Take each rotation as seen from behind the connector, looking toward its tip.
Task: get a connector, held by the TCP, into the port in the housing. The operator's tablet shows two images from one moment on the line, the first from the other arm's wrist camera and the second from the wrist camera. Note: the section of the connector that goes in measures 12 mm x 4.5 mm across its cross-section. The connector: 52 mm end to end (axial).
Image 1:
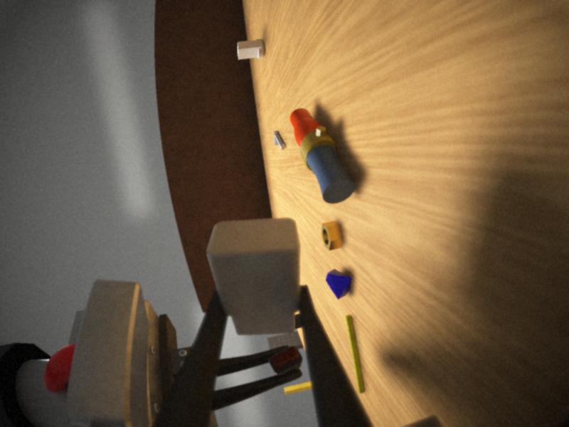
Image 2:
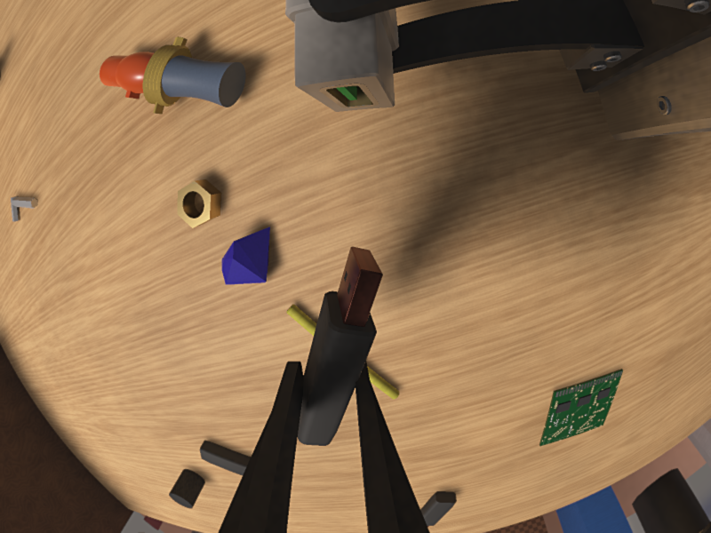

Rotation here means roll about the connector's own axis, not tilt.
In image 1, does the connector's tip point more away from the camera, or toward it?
Toward
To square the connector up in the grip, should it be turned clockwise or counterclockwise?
Counterclockwise
